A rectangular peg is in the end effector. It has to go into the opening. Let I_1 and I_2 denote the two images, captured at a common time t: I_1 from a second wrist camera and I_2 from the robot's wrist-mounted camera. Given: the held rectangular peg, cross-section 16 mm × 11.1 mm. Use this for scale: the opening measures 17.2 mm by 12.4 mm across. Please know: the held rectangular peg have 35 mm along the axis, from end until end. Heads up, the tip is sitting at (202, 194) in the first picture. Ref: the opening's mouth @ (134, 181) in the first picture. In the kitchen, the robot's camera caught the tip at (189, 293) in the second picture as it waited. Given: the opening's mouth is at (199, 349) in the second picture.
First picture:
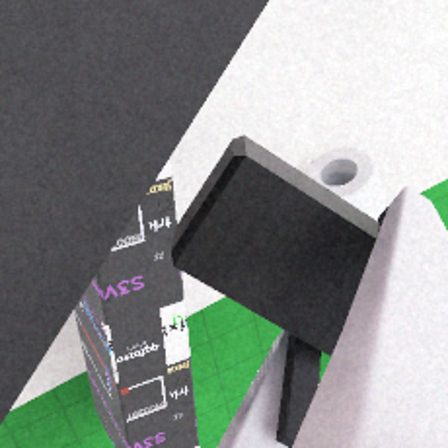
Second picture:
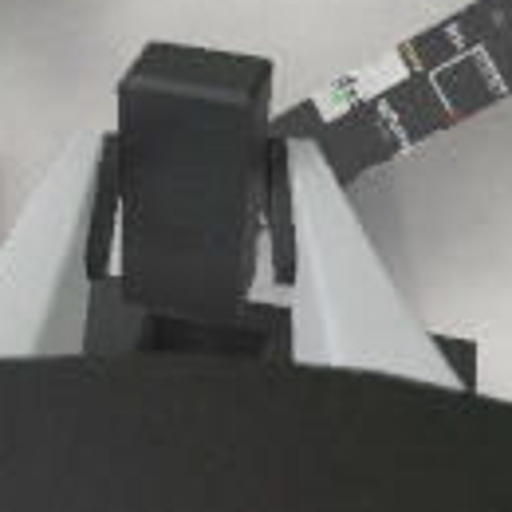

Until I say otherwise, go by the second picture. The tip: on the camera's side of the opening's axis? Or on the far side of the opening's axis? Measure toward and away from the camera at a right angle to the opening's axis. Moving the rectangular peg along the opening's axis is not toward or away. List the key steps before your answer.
The second picture: tip at (189, 293), opening at (199, 349)
The first picture: tip at (202, 194), opening at (134, 181)
Let g be the gap along the axis, d the offset away from the second picture's camera, and s the offset to the right in the second picture
s ≈ -1.6 mm
In the second picture it looks 7.6 mm out along the axis: 0.72 g + 0.69 d + 0.01 s = 7.6
In the first picture it looks 7.6 mm out along the axis: 1.0 g - 0.06 d - 0.04 s = 7.6
Solving: g = 7.7 mm, d = 3.0 mm
Answer: far side
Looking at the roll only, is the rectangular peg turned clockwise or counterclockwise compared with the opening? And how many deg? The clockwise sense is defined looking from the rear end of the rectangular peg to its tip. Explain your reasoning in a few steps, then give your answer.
Across its tip, its midline runs from (141, 283) to (238, 303)
Matched to the opening, that would run from (141, 284) to (239, 302)
So it's rolled about 2° clockwise
Answer: clockwise, 2°
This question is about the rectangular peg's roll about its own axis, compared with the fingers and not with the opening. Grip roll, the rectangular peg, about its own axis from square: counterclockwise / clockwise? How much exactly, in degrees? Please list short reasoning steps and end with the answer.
Across its tip, its midline runs from (141, 283) to (238, 303)
Square in the fingers, that would run from (139, 291) to (240, 295)
So it's rolled about 14° clockwise
Answer: clockwise, 14°
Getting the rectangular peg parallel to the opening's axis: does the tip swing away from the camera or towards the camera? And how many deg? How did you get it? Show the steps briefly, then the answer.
If it were straight, the rectangular peg would be seen about 49° from end-on
It's seen about 49° from end-on
Its rear end leans 49 - 49 = 0°
Answer: 0°
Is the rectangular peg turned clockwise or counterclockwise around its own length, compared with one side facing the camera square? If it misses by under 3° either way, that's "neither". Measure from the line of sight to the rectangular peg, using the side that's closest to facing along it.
clockwise
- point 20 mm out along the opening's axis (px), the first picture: (277, 266)
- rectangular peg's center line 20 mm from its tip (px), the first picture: (336, 276)
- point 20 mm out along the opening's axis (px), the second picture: (204, 235)
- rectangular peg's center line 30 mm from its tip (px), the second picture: (196, 104)
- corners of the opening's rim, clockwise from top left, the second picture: (152, 310), (267, 331), (251, 393), (127, 368)
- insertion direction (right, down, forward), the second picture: [-0.04, 0.82, 0.57]
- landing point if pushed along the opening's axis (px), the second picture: (188, 334)
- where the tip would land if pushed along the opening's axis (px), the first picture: (146, 160)
